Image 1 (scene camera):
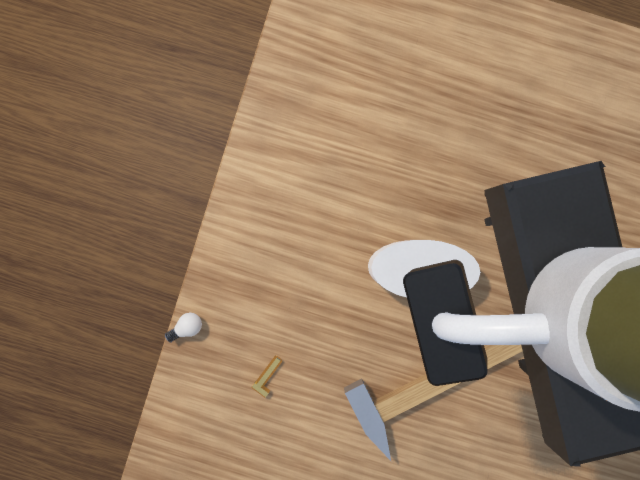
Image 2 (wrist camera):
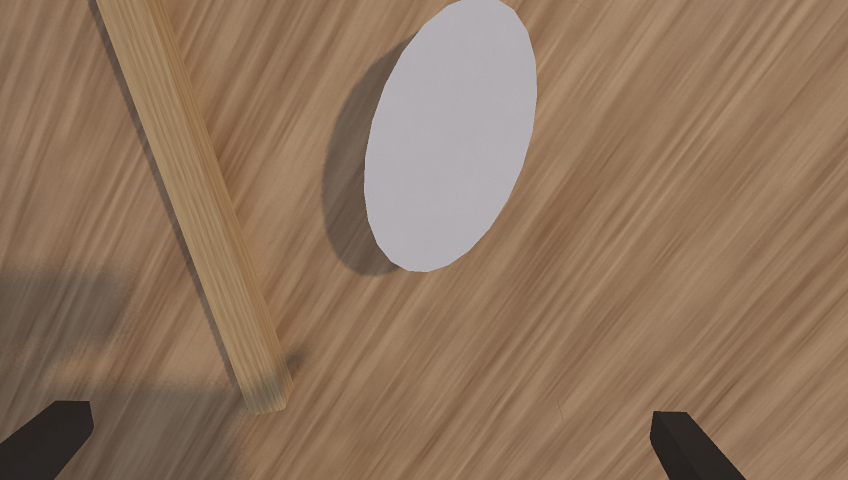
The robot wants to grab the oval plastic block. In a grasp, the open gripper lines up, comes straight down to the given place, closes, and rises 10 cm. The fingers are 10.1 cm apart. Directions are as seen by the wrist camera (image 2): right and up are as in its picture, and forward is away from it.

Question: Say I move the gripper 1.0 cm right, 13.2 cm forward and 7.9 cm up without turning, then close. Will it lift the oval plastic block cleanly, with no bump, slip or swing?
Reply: Yes.

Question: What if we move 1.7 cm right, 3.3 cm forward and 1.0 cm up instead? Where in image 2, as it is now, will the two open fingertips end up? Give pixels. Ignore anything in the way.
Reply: [243, 329] and [670, 336]

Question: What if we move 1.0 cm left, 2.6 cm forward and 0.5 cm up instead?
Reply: [113, 359] and [562, 366]
